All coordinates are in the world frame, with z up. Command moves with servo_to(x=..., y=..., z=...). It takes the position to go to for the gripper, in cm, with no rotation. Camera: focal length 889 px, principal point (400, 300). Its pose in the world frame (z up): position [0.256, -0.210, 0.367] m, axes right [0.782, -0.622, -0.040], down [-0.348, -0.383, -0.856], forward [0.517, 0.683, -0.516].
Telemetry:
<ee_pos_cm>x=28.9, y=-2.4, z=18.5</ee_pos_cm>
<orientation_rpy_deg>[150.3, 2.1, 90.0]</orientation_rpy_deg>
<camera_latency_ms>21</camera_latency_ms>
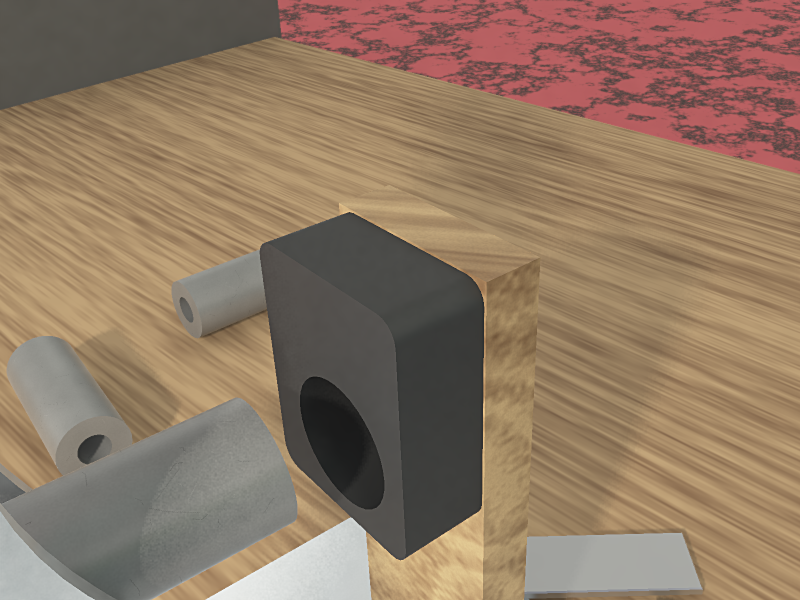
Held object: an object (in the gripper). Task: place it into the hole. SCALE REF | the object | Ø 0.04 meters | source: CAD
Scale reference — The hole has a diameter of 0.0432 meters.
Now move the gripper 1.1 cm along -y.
servo_to(x=28.9, y=-3.5, z=18.5)
